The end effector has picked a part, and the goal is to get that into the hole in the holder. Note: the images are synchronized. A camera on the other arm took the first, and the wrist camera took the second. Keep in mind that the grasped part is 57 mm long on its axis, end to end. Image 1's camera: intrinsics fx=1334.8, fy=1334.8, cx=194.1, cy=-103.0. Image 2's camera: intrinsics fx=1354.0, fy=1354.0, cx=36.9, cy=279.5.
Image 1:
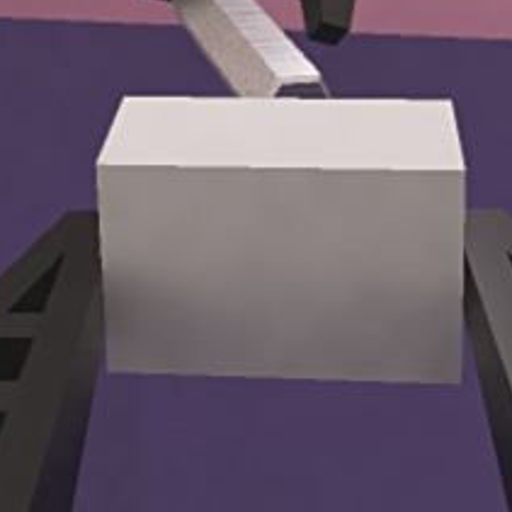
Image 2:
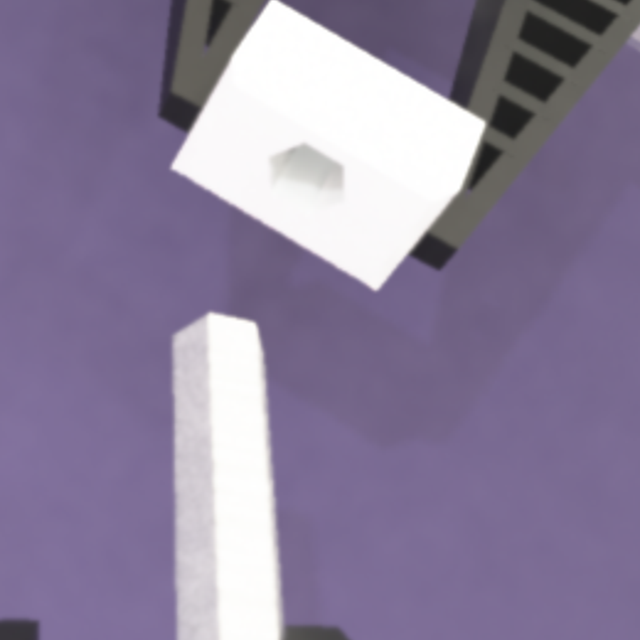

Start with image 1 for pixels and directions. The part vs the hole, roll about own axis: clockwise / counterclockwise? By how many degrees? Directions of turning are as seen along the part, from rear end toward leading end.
Counterclockwise, 5 degrees

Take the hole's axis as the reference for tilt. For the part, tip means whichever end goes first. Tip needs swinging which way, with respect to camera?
Toward the camera.

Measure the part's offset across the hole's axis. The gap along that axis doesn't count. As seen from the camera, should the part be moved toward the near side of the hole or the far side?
near

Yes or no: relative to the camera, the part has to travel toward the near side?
Yes

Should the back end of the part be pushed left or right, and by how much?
Right, 22°

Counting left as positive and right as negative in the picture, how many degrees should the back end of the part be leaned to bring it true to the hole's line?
-22°

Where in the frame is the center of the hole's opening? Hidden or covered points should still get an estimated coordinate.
[289, 174]

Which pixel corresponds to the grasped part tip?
[297, 113]

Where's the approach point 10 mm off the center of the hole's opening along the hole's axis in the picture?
[293, 130]

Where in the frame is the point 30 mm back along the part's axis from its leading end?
[220, 16]

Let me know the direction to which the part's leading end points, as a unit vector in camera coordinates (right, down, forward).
[0.27, 0.28, -0.92]

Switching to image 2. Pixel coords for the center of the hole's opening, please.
[306, 179]

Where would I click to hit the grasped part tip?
[218, 340]

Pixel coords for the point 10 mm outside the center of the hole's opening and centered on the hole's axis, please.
[280, 228]

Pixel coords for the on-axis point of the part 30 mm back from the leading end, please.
[229, 586]

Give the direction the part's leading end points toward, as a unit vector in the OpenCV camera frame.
[0.06, -0.71, 0.70]

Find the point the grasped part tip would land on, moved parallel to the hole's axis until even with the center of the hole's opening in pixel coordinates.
[290, 205]

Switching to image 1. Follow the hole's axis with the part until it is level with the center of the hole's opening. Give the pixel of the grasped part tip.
[288, 220]
